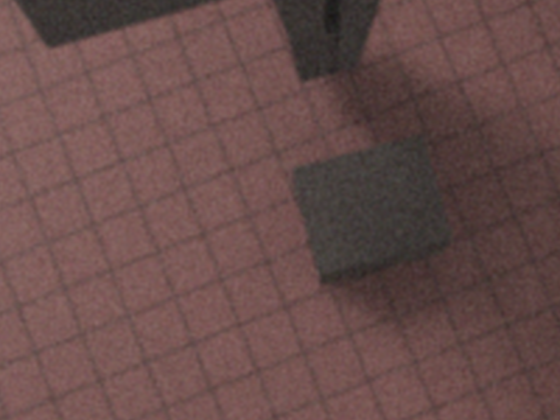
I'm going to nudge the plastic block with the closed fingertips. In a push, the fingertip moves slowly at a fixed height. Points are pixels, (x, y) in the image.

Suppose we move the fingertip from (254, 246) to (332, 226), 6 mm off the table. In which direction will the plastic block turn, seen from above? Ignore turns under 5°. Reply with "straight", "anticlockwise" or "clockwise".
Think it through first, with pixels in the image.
In the image, it goes mostly right.
The center of mass is at (370, 212). Projected to the push's height, it's at (369, 216).
The push's line passes through the center of mass.
Pushing right, through the center of mass, slides it with almost no turn.
Answer: straight
